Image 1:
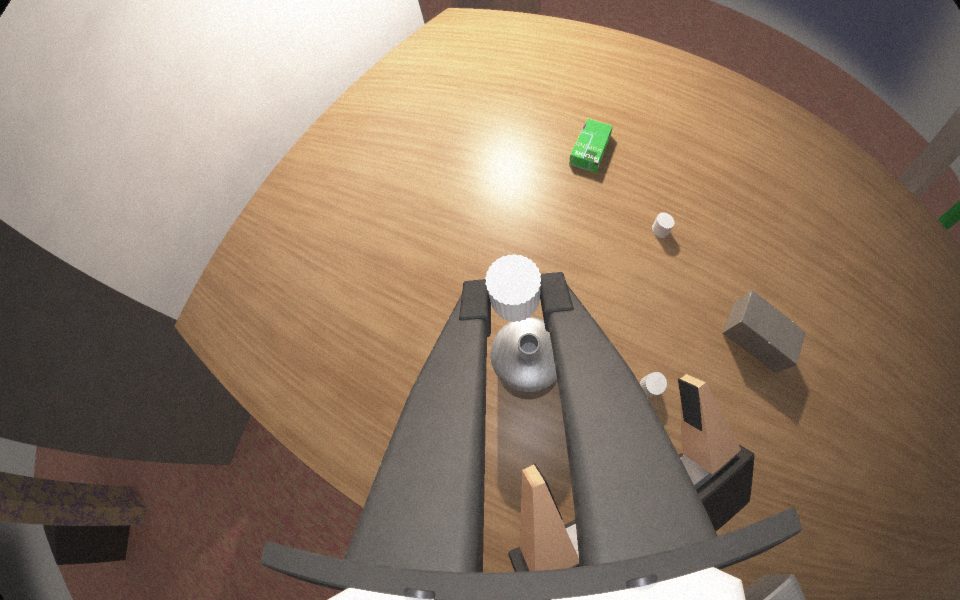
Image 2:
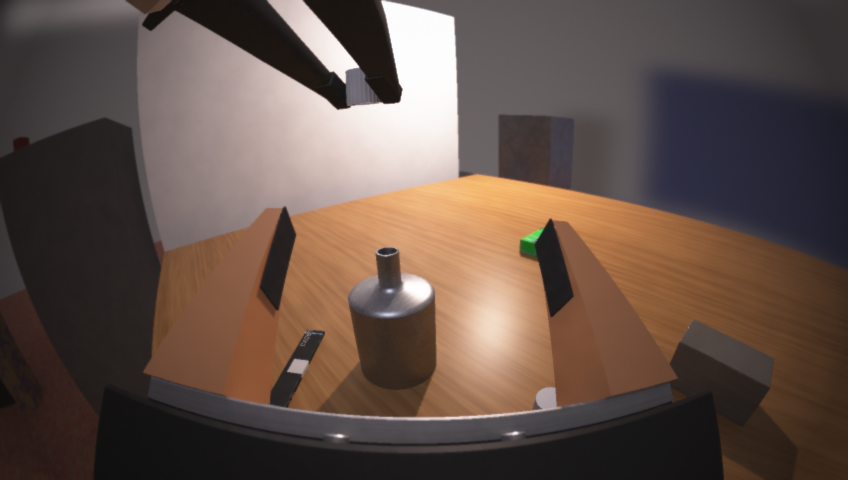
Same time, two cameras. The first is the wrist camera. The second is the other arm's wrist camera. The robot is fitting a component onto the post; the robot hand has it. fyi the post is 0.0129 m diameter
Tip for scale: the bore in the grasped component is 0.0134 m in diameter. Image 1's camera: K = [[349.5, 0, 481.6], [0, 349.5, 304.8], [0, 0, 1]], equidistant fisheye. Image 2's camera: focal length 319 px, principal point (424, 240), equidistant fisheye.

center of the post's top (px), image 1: (528, 343)
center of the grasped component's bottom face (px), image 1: (515, 298)
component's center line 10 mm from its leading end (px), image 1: (514, 287)
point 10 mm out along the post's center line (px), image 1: (528, 339)
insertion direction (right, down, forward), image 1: [0.13, 0.35, 0.93]
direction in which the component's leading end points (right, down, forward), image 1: [0.13, 0.35, 0.93]
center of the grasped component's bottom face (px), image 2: (365, 104)
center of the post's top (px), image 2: (387, 251)
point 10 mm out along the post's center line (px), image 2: (385, 233)
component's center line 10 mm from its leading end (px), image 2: (364, 84)
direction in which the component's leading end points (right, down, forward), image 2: [0.04, 0.93, 0.36]
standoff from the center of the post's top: 77.3 mm
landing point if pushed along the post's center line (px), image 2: (376, 251)
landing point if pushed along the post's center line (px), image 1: (520, 348)
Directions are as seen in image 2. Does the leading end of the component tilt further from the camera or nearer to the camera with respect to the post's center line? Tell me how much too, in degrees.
0 degrees
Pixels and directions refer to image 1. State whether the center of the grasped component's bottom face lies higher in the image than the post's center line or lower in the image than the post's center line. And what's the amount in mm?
2.7 mm lower
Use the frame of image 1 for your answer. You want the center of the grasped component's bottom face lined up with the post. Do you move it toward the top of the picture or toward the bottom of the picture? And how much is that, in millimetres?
2.7 mm up
